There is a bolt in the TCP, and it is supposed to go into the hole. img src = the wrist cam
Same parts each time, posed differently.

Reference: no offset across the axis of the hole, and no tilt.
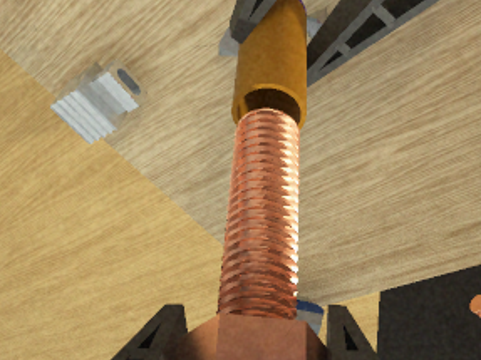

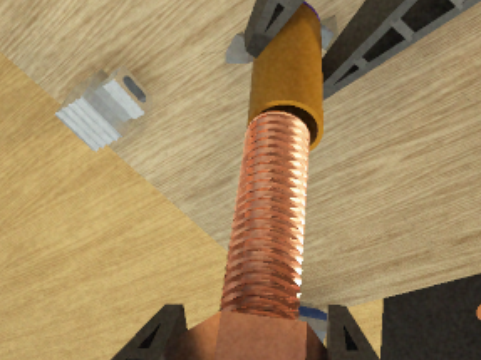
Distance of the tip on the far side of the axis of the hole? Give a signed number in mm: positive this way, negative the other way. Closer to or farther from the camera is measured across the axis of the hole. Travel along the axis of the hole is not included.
1

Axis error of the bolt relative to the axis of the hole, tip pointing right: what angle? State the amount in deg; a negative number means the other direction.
2

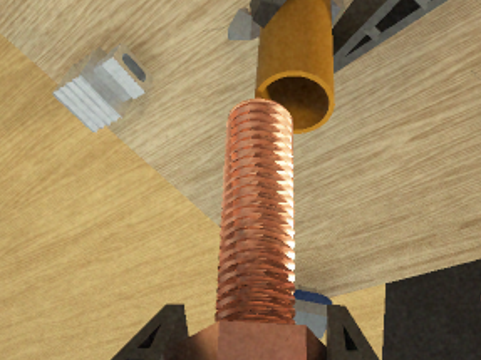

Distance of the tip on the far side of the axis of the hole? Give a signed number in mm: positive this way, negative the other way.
6

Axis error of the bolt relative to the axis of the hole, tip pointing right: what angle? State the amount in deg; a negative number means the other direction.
-2

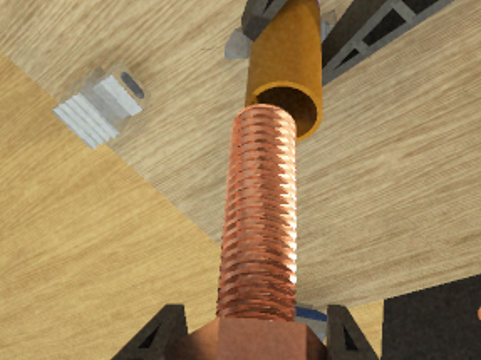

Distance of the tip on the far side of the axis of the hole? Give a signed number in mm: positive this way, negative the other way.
4

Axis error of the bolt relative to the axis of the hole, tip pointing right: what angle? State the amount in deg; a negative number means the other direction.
-1

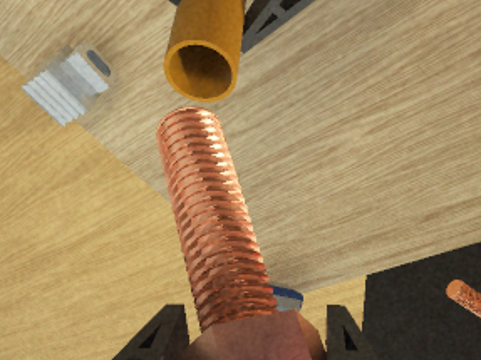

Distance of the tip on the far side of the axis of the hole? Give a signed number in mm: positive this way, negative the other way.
2

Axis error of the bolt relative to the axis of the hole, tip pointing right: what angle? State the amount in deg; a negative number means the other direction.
-18

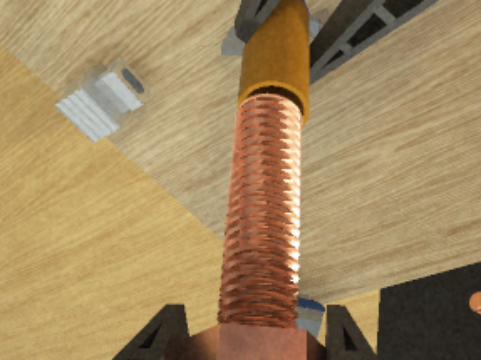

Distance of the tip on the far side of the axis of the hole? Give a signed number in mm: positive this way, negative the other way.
-9

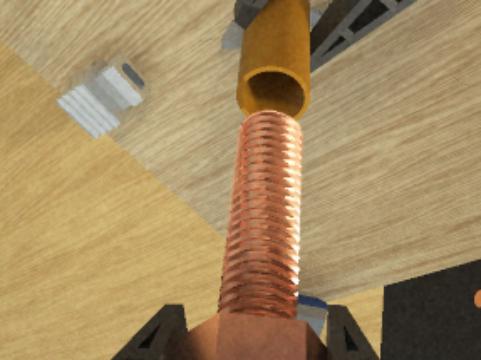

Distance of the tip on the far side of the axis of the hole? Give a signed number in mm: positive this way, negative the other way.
2

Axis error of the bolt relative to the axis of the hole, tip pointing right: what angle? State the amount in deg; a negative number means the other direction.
1

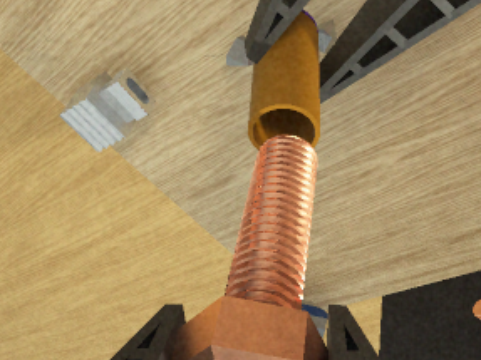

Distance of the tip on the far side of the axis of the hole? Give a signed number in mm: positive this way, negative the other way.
4

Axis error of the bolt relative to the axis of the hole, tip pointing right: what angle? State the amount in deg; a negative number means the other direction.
5
